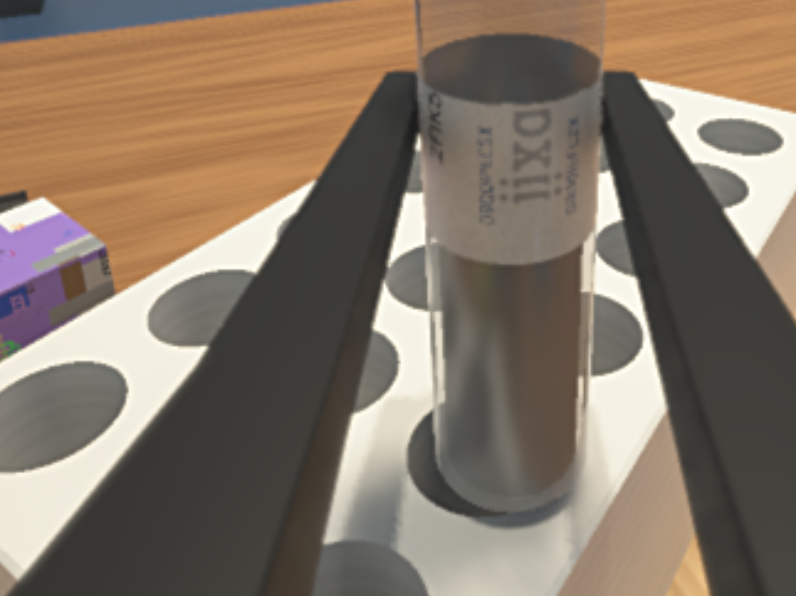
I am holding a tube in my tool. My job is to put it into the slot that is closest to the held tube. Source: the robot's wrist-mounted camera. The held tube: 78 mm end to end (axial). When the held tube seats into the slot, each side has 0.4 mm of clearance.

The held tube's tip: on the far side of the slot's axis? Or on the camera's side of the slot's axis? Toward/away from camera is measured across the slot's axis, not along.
camera's side

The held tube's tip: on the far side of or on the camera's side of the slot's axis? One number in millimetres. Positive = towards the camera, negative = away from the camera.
2.3

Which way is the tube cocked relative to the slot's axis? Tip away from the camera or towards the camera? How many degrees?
away, 1 degree

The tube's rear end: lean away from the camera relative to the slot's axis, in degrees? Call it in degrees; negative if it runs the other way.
-1
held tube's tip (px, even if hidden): (511, 449)
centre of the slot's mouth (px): (483, 449)
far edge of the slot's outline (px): (483, 392)
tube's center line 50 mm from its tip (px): (510, 132)
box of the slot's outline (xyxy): [406, 392, 558, 517]
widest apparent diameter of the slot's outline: 153 px
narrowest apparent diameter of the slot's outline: 124 px
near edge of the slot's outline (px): (482, 517)
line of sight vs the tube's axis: 42 degrees
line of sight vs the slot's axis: 43 degrees
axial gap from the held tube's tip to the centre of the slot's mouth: 2.3 mm
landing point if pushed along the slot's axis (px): (511, 462)
